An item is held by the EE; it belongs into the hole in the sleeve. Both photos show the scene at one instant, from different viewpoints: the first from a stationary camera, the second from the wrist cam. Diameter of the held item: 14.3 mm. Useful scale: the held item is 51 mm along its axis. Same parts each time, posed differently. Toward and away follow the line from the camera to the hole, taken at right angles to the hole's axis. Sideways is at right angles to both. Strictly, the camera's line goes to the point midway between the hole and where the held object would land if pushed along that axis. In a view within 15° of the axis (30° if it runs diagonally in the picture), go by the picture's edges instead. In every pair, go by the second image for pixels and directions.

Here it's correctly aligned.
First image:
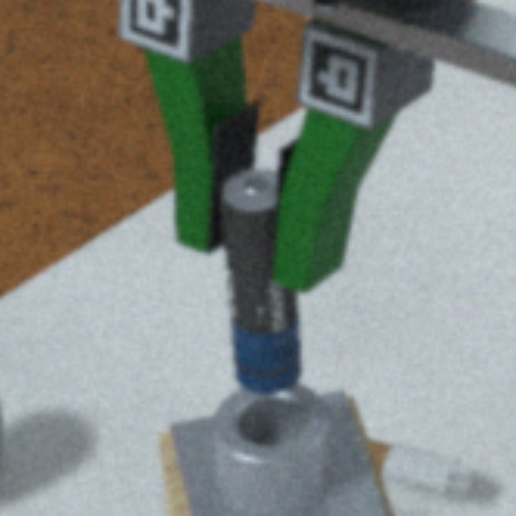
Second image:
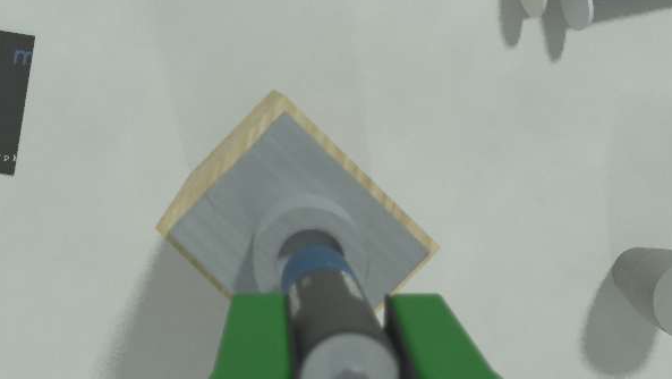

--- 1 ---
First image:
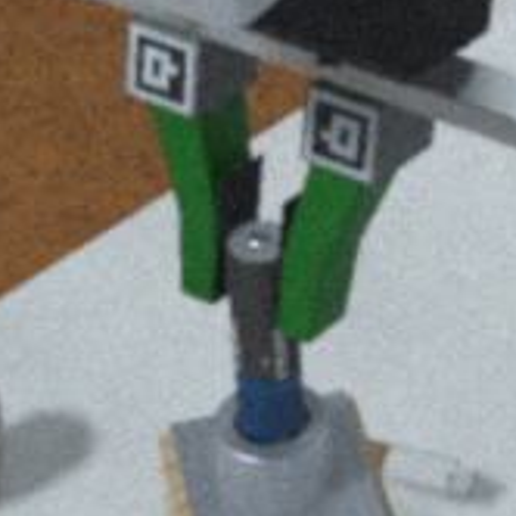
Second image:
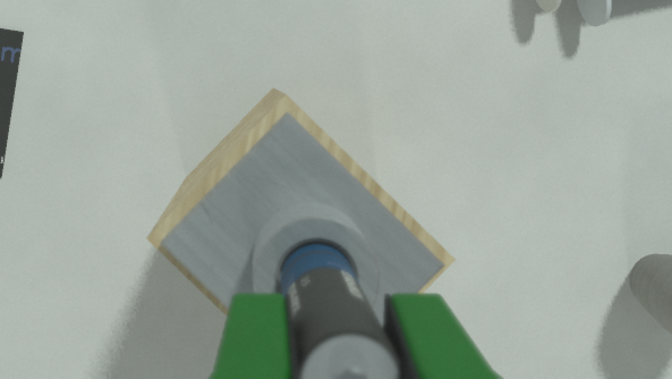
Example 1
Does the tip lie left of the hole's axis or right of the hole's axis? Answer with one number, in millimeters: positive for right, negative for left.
0
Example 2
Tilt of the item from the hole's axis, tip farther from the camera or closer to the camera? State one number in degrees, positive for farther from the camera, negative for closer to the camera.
0
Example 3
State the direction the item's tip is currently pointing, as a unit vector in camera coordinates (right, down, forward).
[0.00, -0.03, 1.00]
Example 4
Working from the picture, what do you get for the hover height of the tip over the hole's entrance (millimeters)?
0

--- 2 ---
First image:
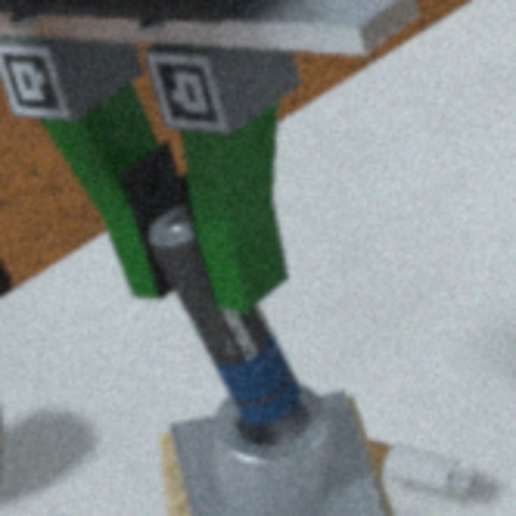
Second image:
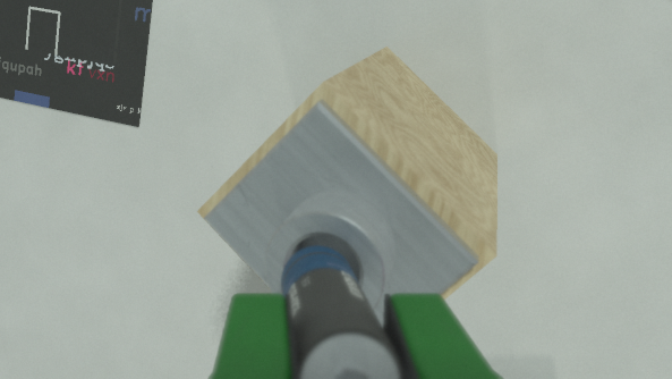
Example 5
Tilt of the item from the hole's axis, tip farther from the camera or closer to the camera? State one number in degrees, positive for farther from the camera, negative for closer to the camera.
15
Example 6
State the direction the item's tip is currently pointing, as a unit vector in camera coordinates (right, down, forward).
[0.00, -0.02, 1.00]
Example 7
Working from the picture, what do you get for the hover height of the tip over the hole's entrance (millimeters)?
5

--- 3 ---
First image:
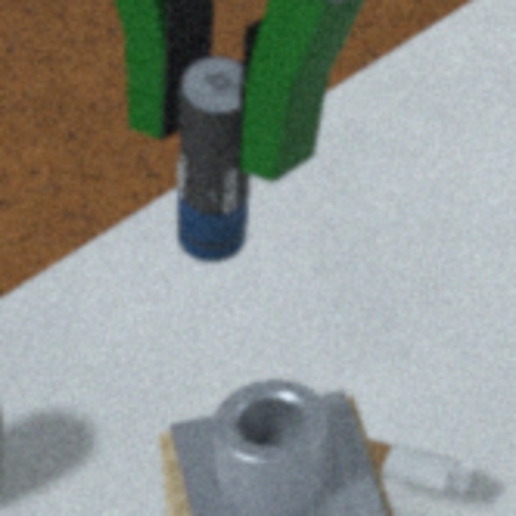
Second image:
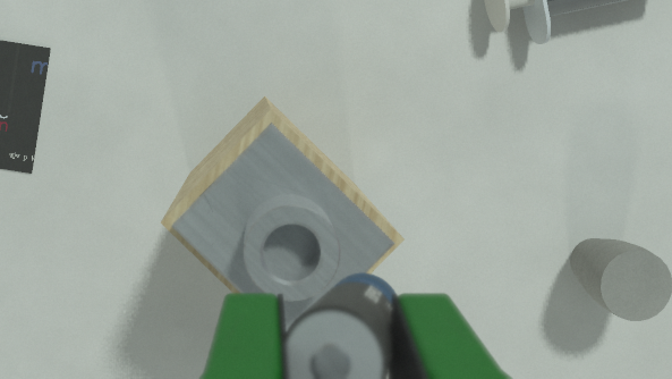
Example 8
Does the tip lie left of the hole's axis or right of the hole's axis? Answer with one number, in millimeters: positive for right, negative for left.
12
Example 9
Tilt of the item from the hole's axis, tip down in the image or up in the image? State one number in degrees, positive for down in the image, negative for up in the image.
10
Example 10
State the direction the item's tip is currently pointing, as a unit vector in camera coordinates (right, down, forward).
[0.23, 0.14, 0.96]
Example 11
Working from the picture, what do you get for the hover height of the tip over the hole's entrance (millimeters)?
48

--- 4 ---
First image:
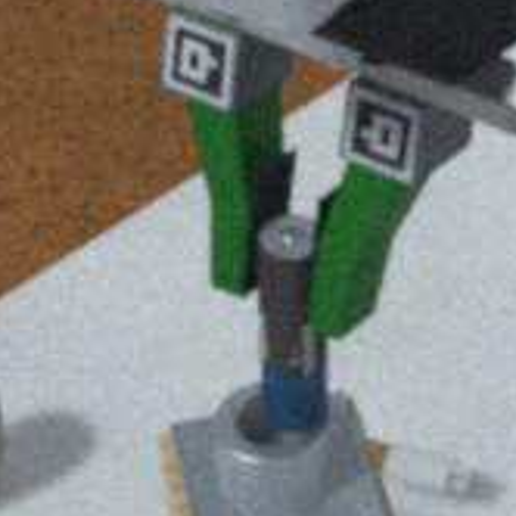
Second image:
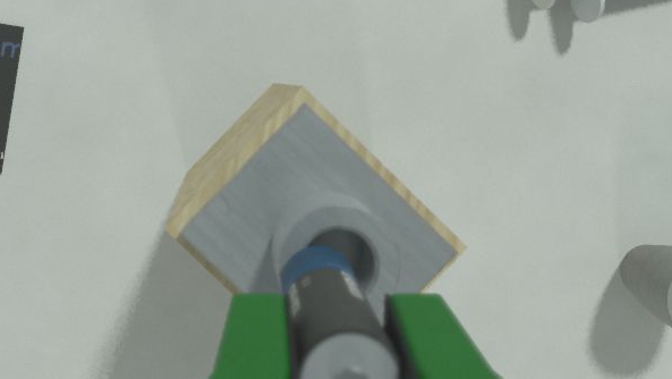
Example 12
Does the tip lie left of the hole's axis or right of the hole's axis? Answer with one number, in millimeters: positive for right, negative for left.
-5
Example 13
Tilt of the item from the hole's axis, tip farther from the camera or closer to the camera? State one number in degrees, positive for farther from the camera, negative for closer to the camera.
1
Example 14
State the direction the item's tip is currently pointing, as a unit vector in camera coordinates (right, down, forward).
[0.00, -0.02, 1.00]
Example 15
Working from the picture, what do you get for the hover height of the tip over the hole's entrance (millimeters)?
3

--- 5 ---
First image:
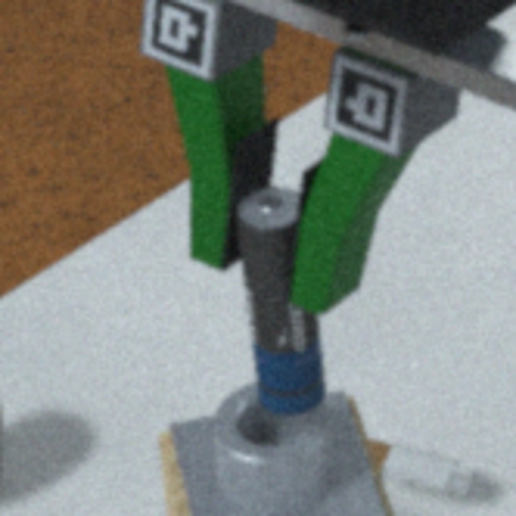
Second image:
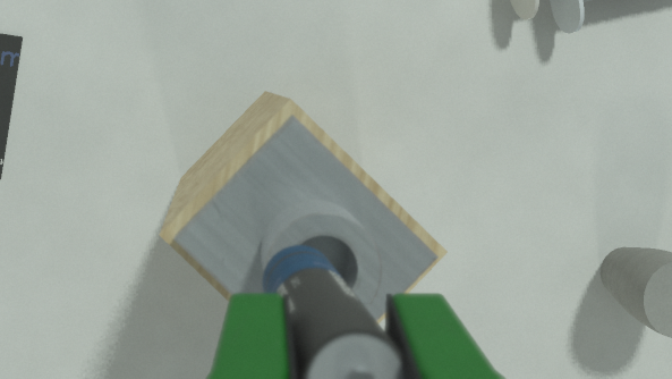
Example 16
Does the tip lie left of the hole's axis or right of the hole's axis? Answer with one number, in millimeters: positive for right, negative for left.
-6
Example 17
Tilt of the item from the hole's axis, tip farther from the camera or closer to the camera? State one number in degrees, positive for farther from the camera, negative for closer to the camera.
-1
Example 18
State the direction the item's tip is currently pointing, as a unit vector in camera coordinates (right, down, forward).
[-0.09, -0.02, 1.00]
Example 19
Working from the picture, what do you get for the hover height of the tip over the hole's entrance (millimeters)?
12
